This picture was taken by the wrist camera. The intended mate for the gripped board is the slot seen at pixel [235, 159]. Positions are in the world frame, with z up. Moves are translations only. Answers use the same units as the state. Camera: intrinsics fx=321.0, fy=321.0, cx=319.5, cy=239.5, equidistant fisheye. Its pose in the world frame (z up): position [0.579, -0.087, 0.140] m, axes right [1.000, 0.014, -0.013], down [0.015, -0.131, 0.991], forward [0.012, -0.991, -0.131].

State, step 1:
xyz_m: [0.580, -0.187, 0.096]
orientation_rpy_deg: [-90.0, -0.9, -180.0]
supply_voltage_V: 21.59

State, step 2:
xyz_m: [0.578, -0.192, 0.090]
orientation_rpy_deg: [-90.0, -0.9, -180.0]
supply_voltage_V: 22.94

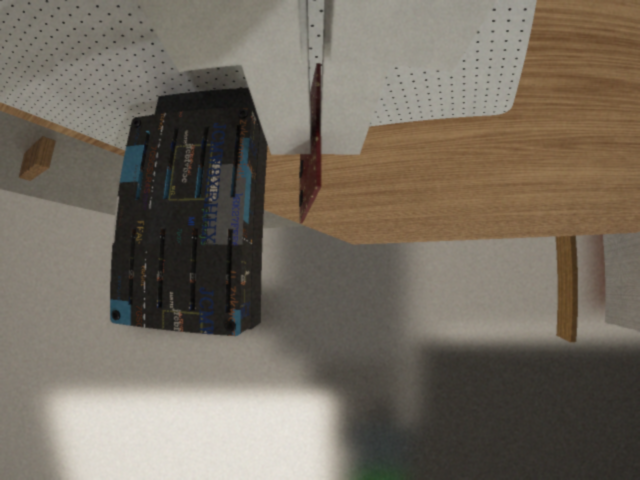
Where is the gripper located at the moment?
[0.578, -0.192, 0.090]

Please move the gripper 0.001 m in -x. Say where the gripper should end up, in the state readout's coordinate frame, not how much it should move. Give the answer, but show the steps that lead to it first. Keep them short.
Now at [0.578, -0.192, 0.090]
Move by [-0.001, 0.000, 0.000]
x: 0.578 - 0.001 = 0.577
y: -0.192 + 0.000 = -0.192
z: 0.090 + 0.000 = 0.090
So: [0.577, -0.192, 0.090]

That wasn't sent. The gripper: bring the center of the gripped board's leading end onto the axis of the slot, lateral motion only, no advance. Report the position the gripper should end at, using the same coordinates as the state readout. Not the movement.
[0.538, -0.192, 0.071]
